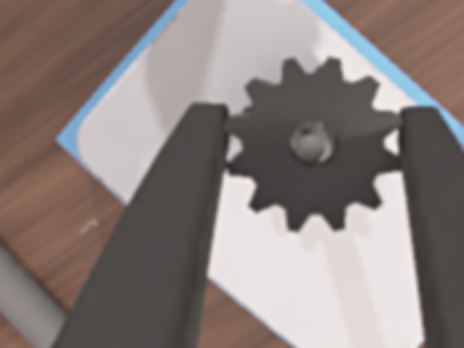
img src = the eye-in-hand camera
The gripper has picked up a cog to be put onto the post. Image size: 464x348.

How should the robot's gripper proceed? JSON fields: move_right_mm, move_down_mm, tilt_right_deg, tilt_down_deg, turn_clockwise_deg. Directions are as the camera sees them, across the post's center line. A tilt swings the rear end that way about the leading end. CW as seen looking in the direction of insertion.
{"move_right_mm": -0.6, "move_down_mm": 2.0, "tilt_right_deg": 1, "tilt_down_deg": 0, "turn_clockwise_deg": 0}
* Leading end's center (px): (313, 139)
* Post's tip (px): (309, 150)
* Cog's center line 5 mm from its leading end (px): (313, 142)
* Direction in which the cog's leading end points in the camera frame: [-0.03, 0.06, 1.00]
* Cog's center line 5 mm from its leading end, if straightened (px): (314, 142)
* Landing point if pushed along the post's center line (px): (313, 139)
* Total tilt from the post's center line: 0.8 degrees
